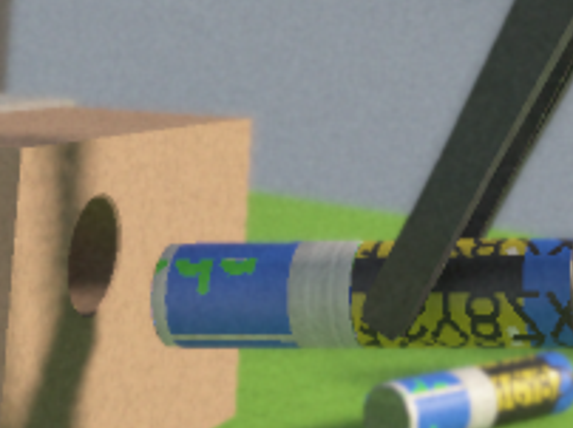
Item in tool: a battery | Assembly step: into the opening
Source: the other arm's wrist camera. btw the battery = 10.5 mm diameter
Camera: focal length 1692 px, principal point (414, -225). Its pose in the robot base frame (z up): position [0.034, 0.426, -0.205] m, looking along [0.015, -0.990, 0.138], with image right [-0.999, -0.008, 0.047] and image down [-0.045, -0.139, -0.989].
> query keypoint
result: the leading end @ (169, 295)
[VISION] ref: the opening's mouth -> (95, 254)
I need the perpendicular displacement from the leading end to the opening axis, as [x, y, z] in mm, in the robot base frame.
[-0.1, -0.2, 3.3]
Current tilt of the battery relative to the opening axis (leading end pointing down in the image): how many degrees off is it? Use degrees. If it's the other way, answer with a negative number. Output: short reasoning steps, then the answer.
Leading end at (169, 295)
30 mm back along its center line: (446, 293)
If it were straight, that would be at (445, 322)
The difference has a component of 28.8 px up in the image
At about 10.43 px/mm, that's 28.8 / 10.43 = 2.8 mm
Its tail end leans asin(2.8 / 30) = 5° that way, so its leading end points down in the image
=> 5
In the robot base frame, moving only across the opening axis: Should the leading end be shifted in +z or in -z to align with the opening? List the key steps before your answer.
Move down in the image ≈ -3.3 mm, along [0.04, 0.16, -0.99]
Move away from the camera ≈ -0.4 mm, along [-0.26, -0.95, -0.17]
z: -3.3 × -0.99 + -0.4 × -0.17 = 3.3 mm
=> +z
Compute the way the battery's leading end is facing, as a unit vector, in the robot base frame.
[0.96, -0.25, -0.09]
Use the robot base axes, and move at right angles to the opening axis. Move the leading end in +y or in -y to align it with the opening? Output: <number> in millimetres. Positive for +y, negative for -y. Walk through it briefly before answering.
Move down in the image ≈ -3.3 mm, along [0.04, 0.16, -0.99]
Move away from the camera ≈ -0.4 mm, along [-0.26, -0.95, -0.17]
y: -3.3 × 0.16 + -0.4 × -0.95 = -0.1 mm
=> -0.1
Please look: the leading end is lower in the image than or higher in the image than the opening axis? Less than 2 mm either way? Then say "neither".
lower
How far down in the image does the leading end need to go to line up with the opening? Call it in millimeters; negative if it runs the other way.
-3.3
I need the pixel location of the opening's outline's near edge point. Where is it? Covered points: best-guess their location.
(70, 252)
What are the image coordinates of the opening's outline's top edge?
(104, 196)
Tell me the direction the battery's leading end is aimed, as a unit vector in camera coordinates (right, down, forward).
[-0.96, 0.08, 0.25]
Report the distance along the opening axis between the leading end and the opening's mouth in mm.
8.8 mm
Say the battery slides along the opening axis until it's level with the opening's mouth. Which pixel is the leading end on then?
(92, 287)
